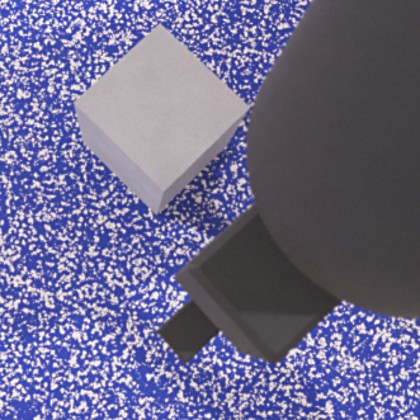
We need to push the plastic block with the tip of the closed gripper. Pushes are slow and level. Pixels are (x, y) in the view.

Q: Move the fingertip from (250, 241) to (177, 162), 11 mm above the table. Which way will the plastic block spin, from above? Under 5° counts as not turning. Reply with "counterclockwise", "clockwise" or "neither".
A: neither
